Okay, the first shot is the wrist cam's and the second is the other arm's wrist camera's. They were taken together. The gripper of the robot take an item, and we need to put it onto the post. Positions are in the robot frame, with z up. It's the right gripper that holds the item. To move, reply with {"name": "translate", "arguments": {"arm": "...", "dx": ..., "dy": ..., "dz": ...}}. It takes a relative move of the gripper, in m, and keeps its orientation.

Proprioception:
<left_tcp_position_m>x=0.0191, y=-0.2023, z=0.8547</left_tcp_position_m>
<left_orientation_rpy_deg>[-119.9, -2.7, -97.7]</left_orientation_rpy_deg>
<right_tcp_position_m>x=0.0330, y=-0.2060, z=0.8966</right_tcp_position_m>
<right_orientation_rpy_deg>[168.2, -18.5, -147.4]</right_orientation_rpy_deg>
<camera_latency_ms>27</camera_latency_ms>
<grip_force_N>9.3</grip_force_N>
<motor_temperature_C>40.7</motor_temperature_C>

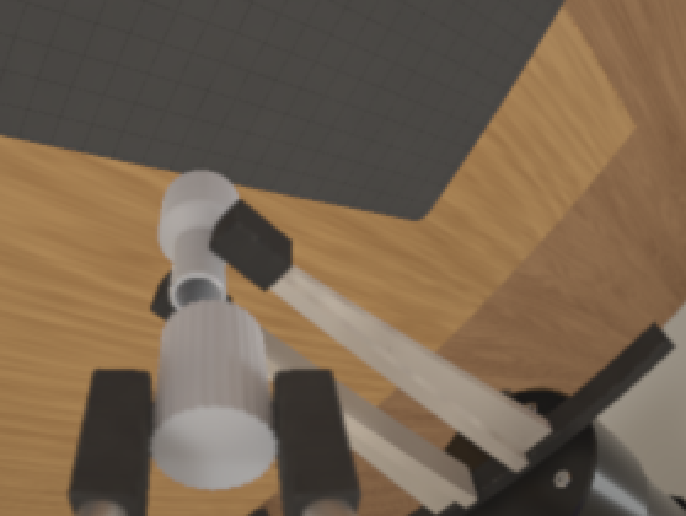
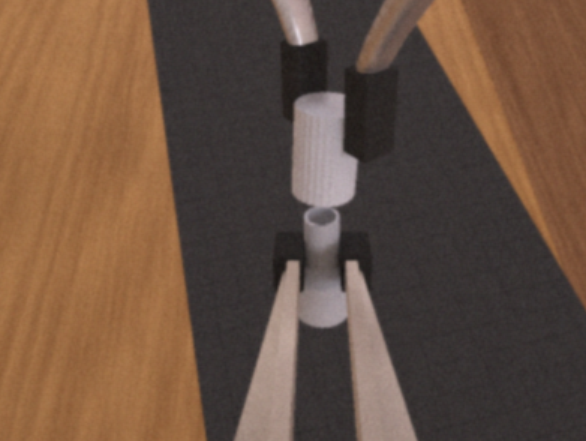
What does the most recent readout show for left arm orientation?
[-119.9, -2.7, -97.7]
